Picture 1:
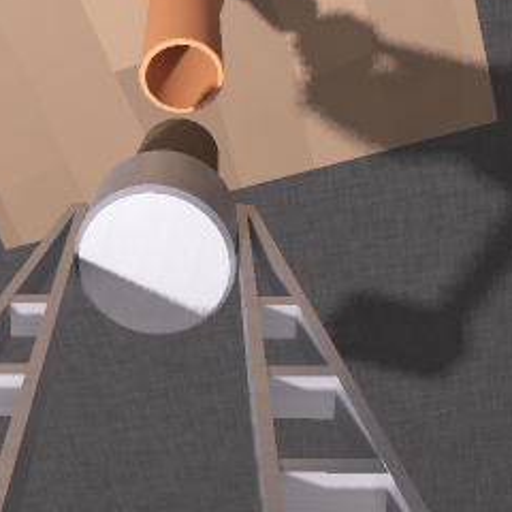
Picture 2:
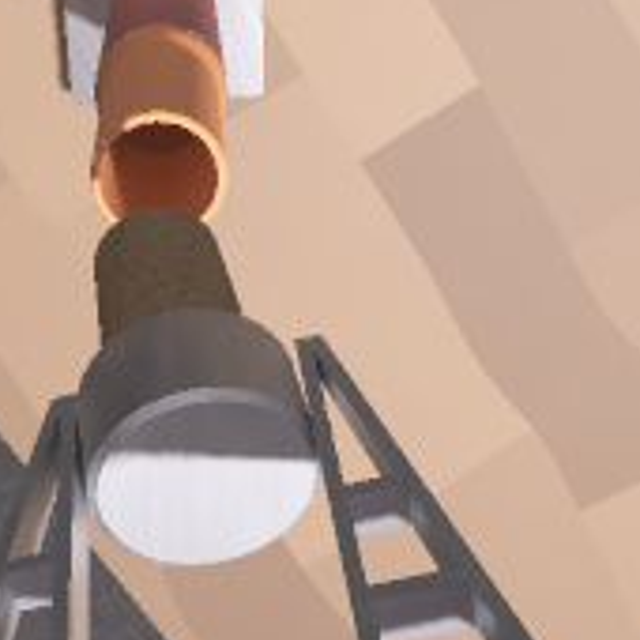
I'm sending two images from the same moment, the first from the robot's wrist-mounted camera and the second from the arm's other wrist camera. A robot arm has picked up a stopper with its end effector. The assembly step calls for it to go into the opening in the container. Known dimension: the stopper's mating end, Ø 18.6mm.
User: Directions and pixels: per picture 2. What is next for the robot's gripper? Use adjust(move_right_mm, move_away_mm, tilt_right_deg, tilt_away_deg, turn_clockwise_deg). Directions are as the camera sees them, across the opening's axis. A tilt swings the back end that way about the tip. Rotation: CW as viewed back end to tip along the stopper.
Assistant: adjust(0.0, 0.0, -8, -11, 0)
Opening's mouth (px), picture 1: (181, 77)
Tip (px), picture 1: (179, 156)
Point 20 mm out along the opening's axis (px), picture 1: (180, 120)
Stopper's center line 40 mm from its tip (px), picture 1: (156, 250)
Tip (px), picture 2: (156, 261)
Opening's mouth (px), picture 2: (158, 179)
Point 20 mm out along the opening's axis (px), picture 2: (157, 224)
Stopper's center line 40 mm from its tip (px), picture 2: (200, 460)
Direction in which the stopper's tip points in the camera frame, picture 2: [-0.10, -0.61, 0.79]
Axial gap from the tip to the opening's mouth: 0.0340 m
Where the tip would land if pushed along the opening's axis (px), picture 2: (158, 179)
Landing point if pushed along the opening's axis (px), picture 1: (181, 77)
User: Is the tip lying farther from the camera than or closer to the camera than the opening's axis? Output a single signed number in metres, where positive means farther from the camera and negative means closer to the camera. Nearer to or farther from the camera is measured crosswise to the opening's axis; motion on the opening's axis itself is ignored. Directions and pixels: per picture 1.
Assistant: 0.0000
